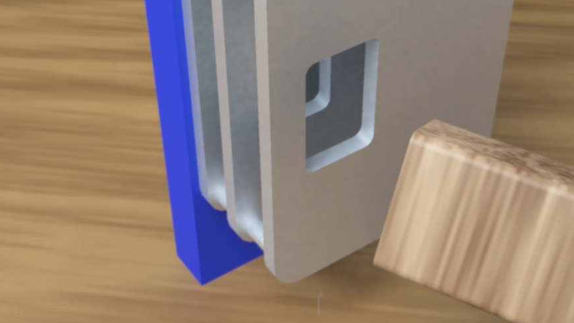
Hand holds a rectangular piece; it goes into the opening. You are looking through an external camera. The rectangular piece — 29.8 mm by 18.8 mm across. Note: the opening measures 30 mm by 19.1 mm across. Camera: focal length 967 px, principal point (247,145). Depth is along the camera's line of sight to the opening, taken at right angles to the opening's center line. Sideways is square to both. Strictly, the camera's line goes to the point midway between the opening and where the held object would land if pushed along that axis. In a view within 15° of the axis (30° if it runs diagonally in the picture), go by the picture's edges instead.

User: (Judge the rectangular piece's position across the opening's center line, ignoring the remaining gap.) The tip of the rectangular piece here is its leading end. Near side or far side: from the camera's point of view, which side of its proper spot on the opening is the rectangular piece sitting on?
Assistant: Far side
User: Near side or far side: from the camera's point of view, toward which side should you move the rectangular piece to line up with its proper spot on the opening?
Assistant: Near side
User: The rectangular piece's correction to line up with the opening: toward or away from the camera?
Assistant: Toward
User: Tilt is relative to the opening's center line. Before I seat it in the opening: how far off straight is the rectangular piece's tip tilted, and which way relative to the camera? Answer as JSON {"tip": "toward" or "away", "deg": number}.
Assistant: {"tip": "toward", "deg": 20}
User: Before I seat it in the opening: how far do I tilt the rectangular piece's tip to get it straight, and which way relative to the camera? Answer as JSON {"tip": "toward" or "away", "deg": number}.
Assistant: {"tip": "away", "deg": 20}
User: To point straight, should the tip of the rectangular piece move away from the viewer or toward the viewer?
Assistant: away
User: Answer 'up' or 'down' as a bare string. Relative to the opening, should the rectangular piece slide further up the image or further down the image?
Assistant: up
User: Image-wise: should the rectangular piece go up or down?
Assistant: Up
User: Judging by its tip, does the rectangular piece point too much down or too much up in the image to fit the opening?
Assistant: down
